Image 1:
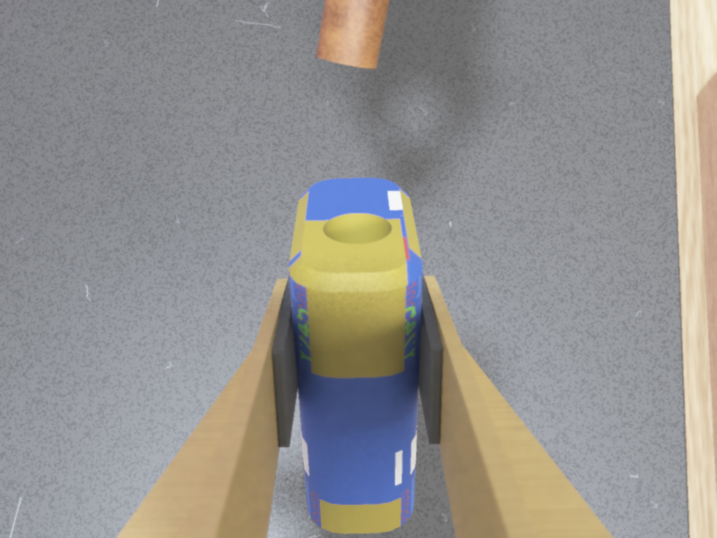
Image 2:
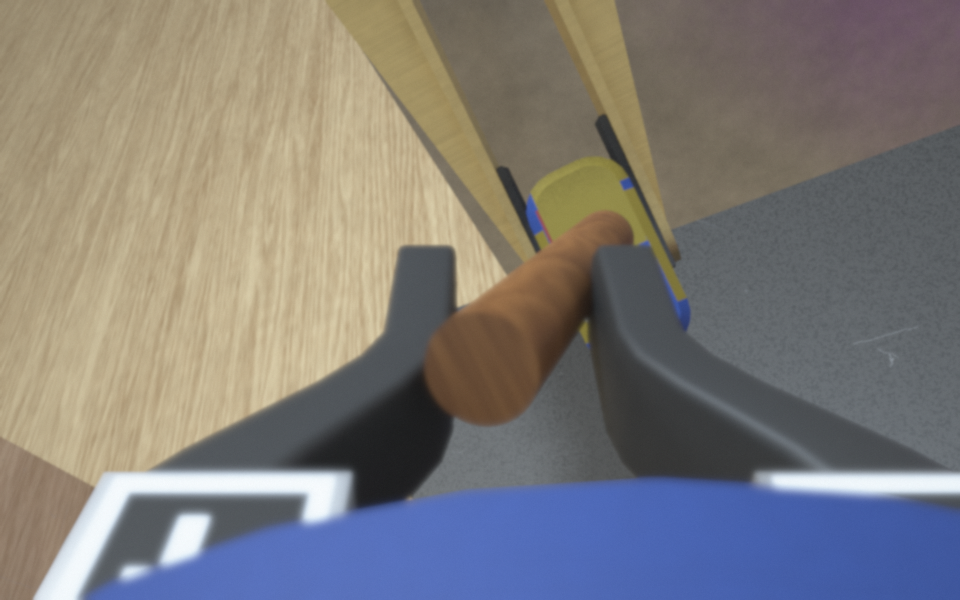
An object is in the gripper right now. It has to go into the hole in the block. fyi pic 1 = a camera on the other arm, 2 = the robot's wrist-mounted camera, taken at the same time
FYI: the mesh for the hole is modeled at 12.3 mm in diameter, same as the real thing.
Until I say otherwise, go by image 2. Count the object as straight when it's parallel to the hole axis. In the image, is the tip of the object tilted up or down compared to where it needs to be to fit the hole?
up
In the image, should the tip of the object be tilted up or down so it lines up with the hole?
down
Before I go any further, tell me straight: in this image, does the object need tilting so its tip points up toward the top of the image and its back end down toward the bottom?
No
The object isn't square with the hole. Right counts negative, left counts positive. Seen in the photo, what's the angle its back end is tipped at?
7°
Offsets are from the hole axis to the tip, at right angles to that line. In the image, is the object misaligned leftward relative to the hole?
No
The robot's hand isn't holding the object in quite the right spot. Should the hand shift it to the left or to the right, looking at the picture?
It should shift it to the left.
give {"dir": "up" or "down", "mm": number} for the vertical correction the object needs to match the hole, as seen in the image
{"dir": "up", "mm": 0.6}
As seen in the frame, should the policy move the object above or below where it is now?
Above
